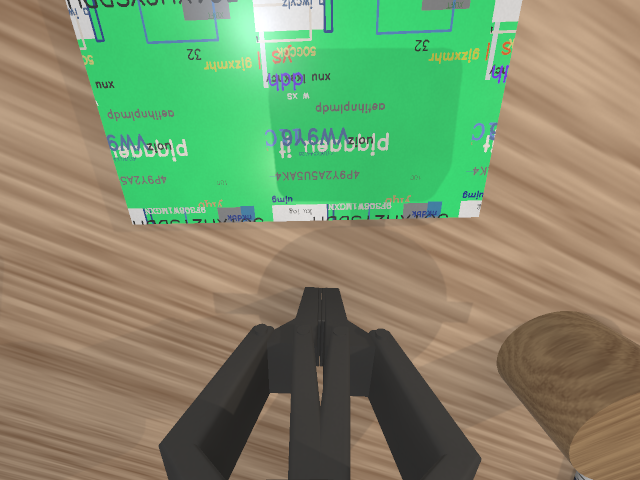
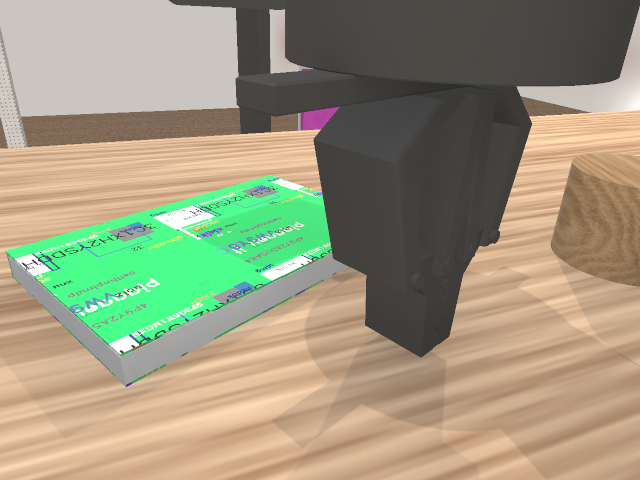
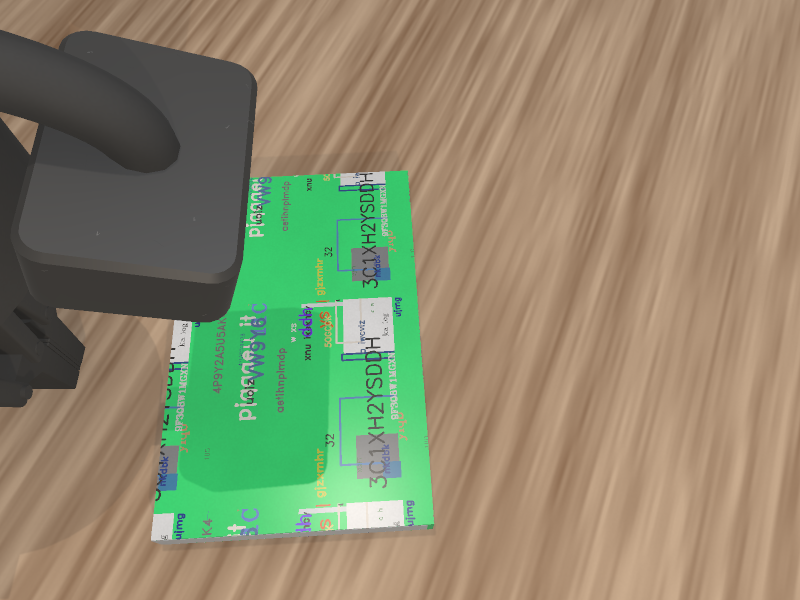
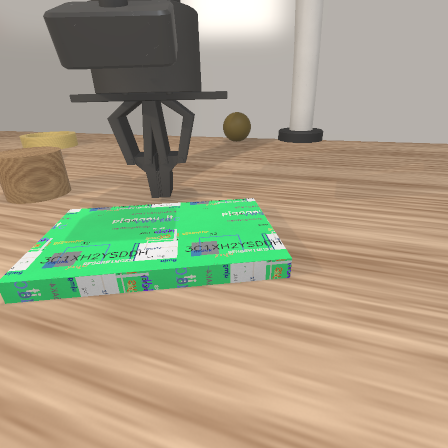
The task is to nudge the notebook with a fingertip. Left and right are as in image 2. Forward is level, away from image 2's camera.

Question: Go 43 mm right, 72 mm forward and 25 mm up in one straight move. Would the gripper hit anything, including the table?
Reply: No.
